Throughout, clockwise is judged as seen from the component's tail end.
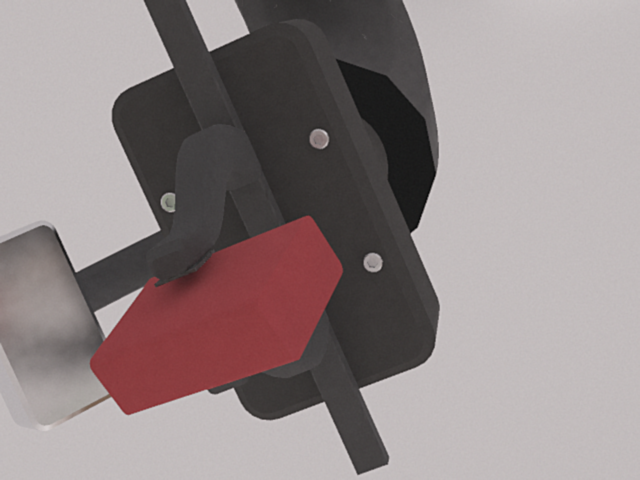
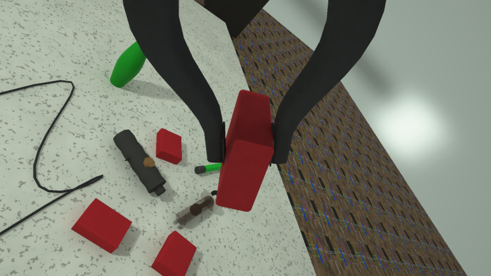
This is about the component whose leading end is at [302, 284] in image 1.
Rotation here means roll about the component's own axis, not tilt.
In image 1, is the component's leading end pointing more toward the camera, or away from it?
Toward
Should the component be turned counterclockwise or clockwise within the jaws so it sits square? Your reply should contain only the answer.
Counterclockwise
